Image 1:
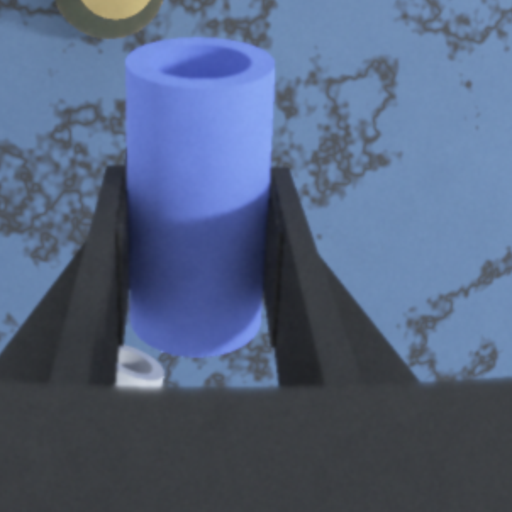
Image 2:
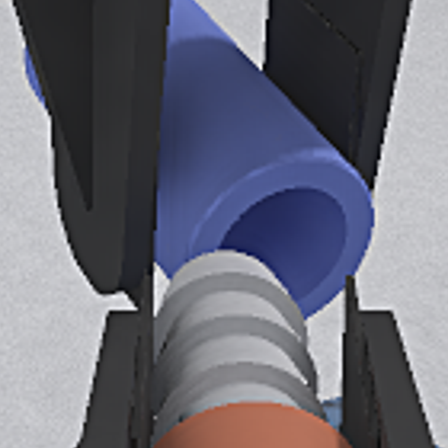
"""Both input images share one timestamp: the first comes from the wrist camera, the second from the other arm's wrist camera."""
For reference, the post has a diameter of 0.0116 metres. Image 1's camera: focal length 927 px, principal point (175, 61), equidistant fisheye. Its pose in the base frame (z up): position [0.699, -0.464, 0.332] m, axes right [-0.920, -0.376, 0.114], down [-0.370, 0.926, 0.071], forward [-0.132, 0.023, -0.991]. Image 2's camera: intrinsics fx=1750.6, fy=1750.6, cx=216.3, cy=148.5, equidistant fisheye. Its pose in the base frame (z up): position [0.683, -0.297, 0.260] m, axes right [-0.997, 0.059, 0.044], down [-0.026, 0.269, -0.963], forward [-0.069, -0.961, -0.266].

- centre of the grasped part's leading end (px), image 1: (195, 319)
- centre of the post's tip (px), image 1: (133, 361)
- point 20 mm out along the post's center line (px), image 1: (190, 234)
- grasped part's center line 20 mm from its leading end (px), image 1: (198, 187)
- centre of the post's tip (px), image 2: (223, 305)
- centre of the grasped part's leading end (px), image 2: (281, 250)
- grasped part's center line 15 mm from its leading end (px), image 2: (203, 156)
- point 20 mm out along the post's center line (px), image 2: (209, 203)
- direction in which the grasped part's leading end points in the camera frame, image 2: [0.43, 0.51, -0.75]
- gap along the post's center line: 9.2 mm
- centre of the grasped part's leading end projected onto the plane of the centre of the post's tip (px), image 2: (292, 300)
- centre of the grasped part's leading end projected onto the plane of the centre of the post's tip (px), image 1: (169, 375)
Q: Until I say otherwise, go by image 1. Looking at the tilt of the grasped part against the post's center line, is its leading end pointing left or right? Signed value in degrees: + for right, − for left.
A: 19.2
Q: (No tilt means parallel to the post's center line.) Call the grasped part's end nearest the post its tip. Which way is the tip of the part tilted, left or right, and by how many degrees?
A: Right, 19.2 degrees
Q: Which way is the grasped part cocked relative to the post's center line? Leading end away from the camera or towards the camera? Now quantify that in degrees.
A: 16.9° away
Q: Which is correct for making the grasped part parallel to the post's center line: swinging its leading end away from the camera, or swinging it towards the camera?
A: towards
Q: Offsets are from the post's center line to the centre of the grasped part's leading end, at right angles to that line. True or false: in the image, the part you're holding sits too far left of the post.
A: False
